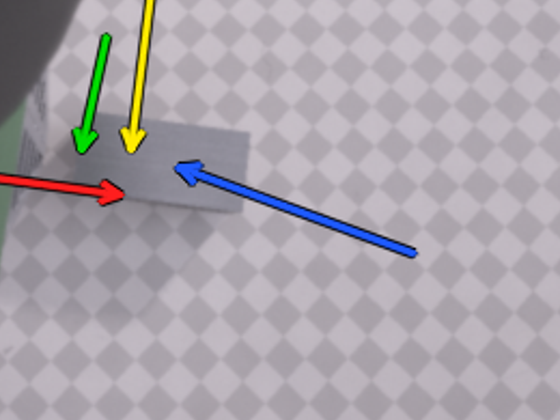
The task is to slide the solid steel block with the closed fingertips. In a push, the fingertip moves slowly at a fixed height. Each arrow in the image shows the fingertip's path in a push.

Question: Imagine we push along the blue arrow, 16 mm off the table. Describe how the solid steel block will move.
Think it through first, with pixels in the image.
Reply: The push goes from (413, 253) to (179, 167).
In the image, it goes mostly left.
The center of mass is at (159, 164).
The push's line passes through the center of mass.
Pushing left, through the center of mass, slides it with almost no turn.
Answer: It slides along with almost no turn.
